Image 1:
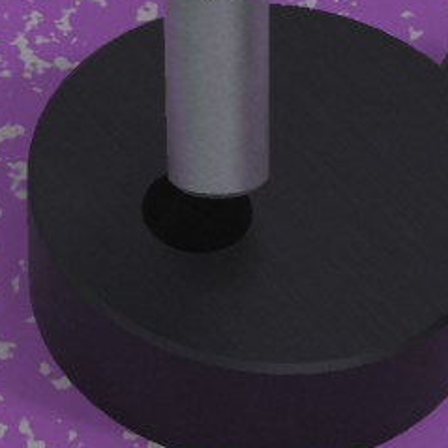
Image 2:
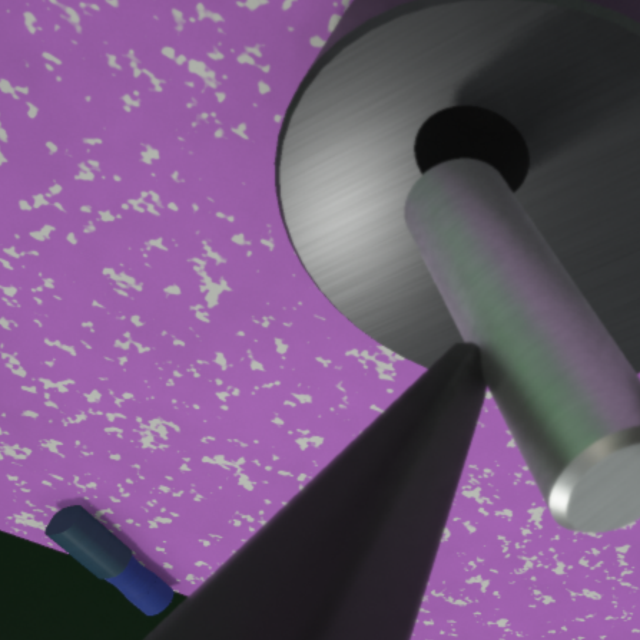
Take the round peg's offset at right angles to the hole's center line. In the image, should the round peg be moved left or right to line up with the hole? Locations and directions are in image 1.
Left

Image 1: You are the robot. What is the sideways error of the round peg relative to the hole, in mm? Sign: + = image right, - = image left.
+5 mm

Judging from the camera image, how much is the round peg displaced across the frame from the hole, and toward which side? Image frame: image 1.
5 mm toward the right

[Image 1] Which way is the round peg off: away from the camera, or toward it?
toward

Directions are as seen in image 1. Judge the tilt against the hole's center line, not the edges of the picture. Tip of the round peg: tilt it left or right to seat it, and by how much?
Left by 6°

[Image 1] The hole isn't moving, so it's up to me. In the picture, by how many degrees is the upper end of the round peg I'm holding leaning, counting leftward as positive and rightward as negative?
6°

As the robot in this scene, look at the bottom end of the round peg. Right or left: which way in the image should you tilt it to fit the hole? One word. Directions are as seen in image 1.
left

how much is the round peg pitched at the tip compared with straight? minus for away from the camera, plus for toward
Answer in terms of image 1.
+26°

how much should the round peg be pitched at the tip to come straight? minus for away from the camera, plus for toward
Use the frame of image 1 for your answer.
-26°

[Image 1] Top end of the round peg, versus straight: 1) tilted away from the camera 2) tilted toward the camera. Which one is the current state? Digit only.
1
